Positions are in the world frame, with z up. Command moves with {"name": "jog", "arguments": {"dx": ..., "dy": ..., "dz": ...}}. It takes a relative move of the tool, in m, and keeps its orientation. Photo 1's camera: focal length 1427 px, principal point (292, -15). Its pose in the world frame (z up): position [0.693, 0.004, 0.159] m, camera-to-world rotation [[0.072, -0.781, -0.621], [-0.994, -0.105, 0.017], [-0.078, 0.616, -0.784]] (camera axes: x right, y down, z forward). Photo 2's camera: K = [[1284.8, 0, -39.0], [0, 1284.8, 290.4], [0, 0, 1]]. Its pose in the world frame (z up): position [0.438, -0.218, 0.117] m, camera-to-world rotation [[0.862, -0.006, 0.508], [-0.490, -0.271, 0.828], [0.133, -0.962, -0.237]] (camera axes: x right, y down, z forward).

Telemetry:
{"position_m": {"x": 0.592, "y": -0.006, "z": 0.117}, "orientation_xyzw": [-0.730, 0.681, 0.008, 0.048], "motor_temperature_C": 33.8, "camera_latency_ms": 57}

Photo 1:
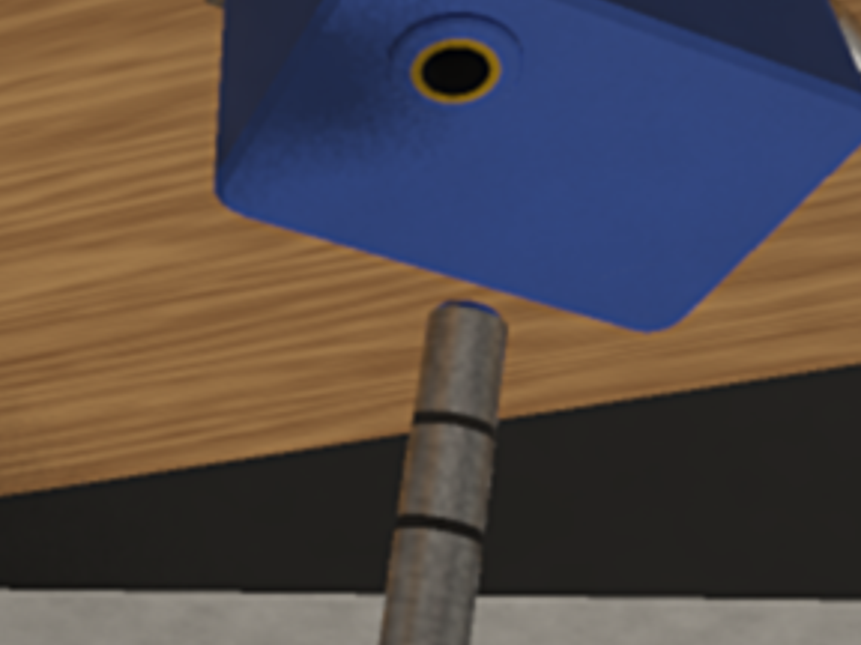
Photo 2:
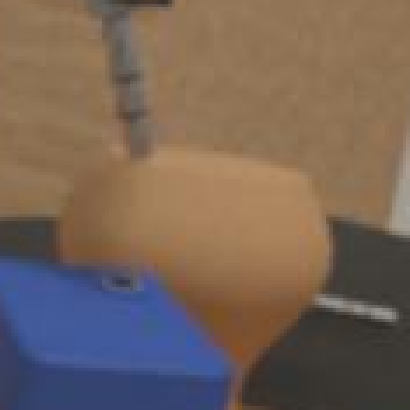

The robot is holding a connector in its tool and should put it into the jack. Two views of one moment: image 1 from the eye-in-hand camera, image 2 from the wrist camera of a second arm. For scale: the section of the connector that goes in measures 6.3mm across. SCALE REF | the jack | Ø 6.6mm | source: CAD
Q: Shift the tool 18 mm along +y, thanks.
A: {"name": "jog", "arguments": {"dx": 0.000, "dy": 0.018, "dz": 0.000}}
